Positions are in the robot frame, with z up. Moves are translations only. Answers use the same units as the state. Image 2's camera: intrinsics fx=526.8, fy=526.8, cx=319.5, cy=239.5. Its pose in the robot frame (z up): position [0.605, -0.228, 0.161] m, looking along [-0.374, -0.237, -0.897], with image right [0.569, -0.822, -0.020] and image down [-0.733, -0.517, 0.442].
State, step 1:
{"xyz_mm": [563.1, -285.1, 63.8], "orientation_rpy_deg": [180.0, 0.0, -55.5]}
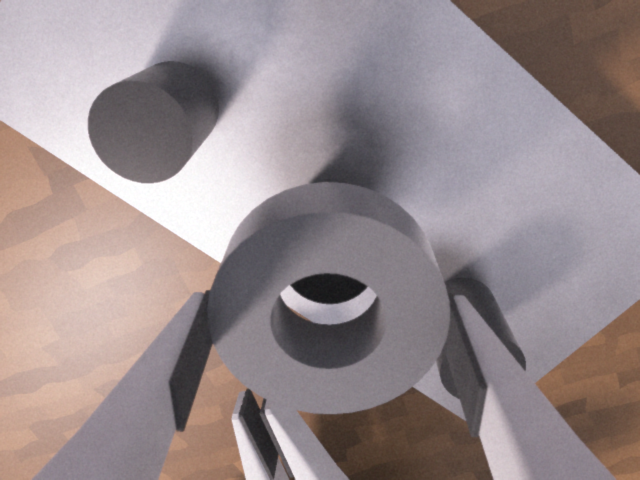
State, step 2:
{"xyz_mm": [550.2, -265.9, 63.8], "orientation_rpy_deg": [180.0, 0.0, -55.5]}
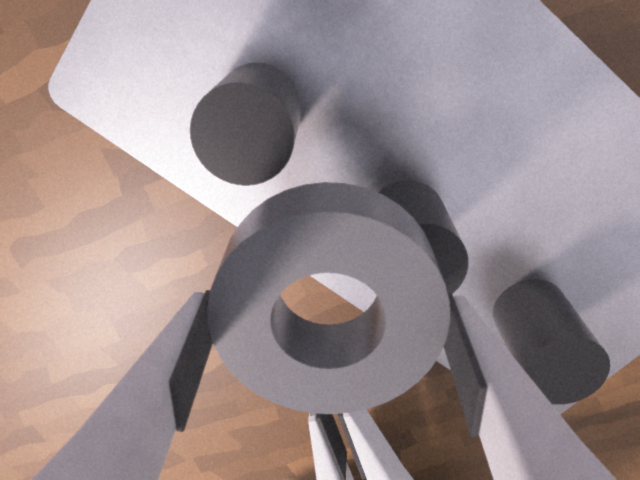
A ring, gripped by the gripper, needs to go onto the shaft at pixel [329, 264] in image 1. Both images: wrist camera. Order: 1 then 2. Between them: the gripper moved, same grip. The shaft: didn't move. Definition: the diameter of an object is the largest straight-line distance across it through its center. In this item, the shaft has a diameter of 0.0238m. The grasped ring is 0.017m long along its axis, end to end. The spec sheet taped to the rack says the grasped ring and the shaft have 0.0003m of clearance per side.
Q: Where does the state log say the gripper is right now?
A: [550.2, -265.9, 63.8]

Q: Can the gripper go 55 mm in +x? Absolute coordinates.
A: [605.2, -265.9, 63.8]

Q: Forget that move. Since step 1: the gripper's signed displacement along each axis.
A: [-12.9, 19.2, 0.0]
